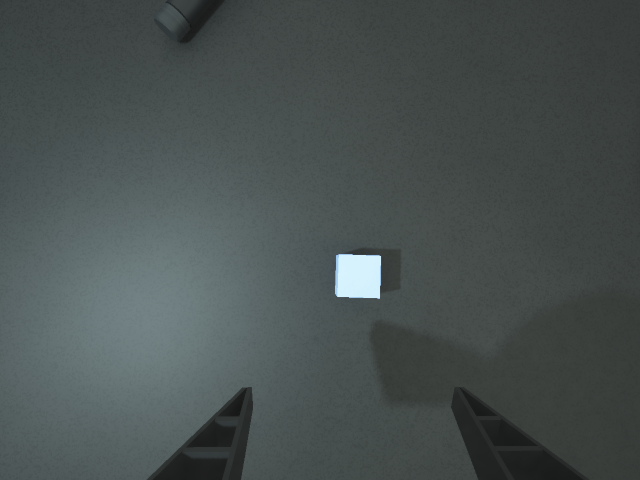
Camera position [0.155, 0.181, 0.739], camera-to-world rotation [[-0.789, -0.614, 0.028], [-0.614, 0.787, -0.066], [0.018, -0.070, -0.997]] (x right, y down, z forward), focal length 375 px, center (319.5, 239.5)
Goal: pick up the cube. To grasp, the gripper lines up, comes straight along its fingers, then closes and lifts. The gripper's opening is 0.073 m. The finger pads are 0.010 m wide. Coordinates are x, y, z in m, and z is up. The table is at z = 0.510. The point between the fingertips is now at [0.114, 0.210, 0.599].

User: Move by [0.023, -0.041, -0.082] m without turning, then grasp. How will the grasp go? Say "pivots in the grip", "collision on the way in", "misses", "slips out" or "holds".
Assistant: holds

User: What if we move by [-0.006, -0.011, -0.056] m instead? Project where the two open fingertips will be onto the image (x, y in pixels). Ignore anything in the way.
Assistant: [292, 349] and [434, 349]

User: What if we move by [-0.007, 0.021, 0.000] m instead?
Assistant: [230, 455] and [433, 455]
